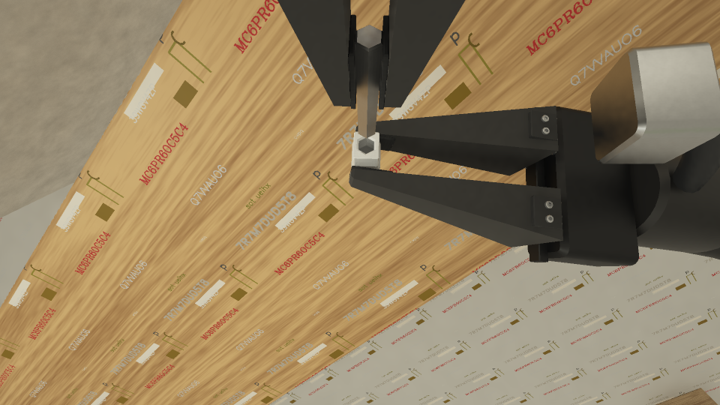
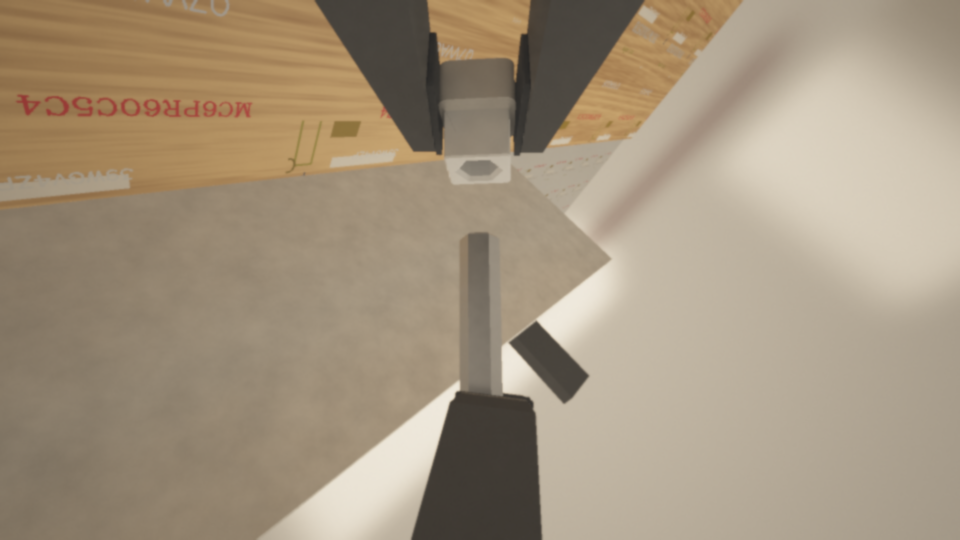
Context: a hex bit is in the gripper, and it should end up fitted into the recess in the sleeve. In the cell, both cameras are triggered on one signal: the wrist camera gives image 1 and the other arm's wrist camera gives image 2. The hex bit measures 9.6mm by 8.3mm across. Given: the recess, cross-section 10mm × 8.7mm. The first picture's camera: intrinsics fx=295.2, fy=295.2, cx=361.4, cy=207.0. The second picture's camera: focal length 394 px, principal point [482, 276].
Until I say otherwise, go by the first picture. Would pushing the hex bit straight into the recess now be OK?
Yes. It's lined up and straight, so slide it straight in.
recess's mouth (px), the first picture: [366, 144]
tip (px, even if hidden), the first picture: [366, 130]
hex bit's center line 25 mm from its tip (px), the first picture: [367, 101]
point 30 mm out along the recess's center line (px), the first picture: [367, 116]
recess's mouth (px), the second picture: [478, 171]
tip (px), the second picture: [479, 237]
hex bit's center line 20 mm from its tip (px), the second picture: [480, 319]
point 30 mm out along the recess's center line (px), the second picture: [479, 287]
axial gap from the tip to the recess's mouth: 17.5 mm
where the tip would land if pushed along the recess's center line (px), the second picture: [479, 171]
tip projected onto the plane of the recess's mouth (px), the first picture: [366, 144]
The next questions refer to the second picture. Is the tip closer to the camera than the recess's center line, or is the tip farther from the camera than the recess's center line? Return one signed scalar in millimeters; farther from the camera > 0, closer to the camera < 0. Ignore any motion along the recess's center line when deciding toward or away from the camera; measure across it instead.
0.0
